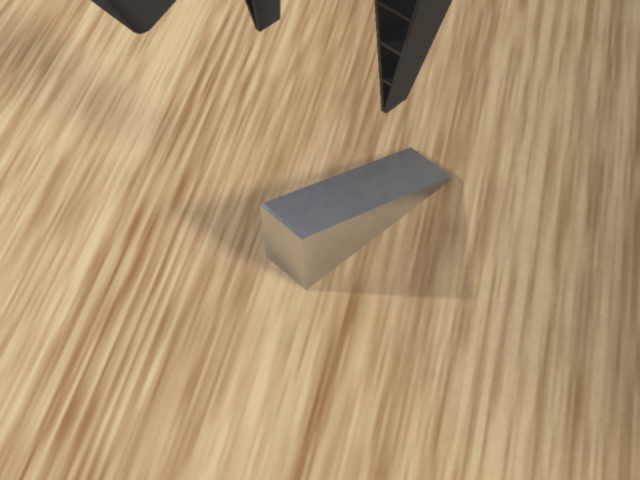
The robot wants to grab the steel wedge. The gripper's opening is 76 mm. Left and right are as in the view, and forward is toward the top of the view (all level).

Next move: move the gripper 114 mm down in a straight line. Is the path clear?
No.
